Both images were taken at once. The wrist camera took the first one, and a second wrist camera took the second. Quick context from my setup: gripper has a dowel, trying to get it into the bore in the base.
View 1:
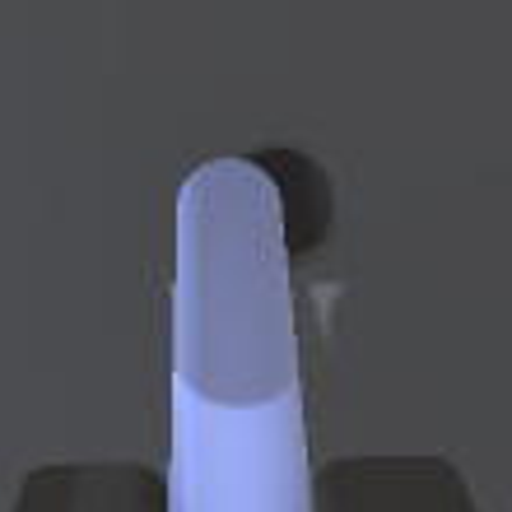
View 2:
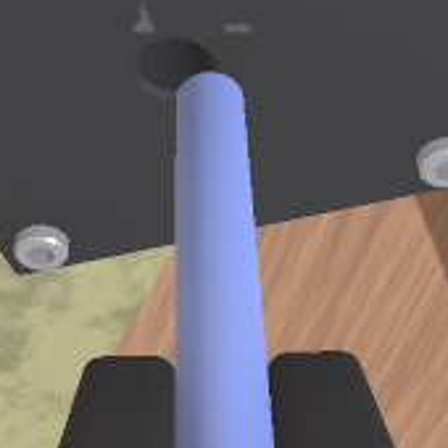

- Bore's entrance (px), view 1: (281, 206)
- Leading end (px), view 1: (229, 206)
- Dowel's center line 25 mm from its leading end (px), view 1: (239, 459)
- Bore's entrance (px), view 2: (174, 69)
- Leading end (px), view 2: (209, 100)
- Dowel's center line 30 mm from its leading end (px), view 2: (221, 371)
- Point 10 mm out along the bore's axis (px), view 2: (174, 152)
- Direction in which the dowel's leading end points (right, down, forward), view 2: [0.02, -0.47, 0.88]
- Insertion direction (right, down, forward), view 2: [0.01, -0.62, 0.79]
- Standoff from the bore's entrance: 3.1 mm
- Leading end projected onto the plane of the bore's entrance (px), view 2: (208, 75)
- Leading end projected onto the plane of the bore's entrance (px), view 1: (228, 192)
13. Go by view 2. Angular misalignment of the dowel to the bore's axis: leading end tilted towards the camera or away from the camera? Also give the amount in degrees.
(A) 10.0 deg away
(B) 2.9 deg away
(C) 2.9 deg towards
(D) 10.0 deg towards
A
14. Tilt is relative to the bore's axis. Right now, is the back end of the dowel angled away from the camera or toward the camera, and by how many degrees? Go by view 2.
Toward the camera, 10.0 degrees
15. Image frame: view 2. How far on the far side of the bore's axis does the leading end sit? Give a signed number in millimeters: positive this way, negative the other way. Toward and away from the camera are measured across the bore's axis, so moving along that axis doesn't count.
+0.9
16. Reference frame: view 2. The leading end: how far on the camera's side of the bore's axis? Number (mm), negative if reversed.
-0.9
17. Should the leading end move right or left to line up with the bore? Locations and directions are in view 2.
Left
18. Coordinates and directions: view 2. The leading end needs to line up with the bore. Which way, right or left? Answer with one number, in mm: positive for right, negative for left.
-3.2
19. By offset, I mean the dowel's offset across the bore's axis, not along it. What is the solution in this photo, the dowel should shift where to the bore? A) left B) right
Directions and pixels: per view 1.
B
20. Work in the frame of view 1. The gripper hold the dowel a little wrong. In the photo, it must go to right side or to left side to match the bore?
Right side
